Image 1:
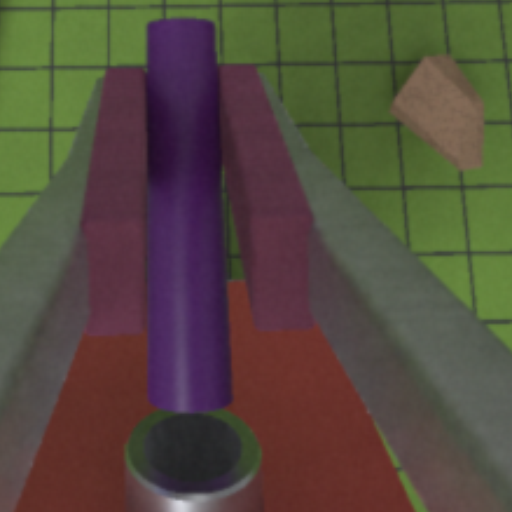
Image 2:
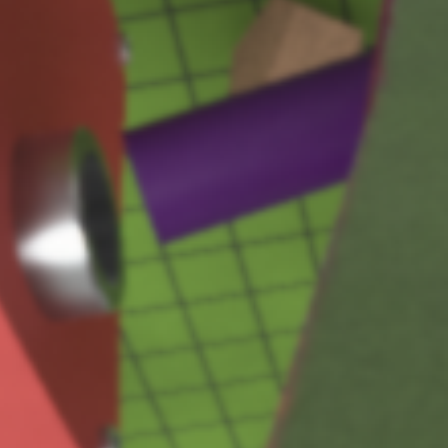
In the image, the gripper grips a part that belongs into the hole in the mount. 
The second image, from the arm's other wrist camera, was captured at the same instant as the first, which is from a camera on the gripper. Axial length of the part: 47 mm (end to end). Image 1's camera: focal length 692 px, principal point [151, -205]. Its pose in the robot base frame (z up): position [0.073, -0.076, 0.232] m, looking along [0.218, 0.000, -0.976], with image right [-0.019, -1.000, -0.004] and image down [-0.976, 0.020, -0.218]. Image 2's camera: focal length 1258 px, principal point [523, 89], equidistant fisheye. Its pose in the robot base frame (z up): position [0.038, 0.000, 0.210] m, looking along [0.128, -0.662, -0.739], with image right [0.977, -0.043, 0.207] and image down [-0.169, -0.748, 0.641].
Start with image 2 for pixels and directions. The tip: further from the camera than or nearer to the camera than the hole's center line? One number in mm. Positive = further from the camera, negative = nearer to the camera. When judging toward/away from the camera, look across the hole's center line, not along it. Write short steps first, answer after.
Image 2: tip at [139, 189], hole at [102, 218]
Image 1: tip at [190, 397], hole at [192, 444]
Let g be the gap along the axis, d the offset away from image 2's camera, and s the offset downward in image 2
s ≈ -2.0 mm
In image 2 it looks 3.9 mm out along the axis: 0.98 g + 0.22 d = 3.9
In image 1 it looks -0.1 mm across the axis (right is positive): 0.67 d + 0.74 s = -0.1
Solving: g = 3.5 mm, d = 2.1 mm
Answer: +2.1
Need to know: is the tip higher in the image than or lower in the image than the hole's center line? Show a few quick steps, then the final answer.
Tip at [139, 189], hole at [102, 218]
Gap along the axis ≈ 3.6 mm
Pushed straight in, it lands at [103, 195]
Its miss has a component of 22.3 px toward the top of the picture
Scale that way ≈ 10.91 px/mm
Offset = 22.3 / 10.91 = 2.0 mm
Answer: higher
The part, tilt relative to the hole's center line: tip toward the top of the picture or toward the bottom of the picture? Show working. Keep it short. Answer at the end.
Tip at [139, 189]
20 mm back along its center line: [339, 121]
If it were straight, that would be at [350, 153]
The difference has a component of 33.6 px toward the top of the picture
At about 10.72 px/mm, that's 33.6 / 10.72 = 3.1 mm
Its rear end leans asin(3.1 / 20) = 9° that way, so its tip points toward the bottom of the picture
Answer: down
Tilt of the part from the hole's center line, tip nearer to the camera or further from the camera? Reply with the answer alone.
nearer
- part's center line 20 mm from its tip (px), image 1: [185, 219]
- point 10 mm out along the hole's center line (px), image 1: [190, 353]
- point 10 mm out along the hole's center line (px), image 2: [207, 200]
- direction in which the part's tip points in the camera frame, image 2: [-0.90, 0.31, -0.30]
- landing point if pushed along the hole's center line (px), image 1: [191, 429]
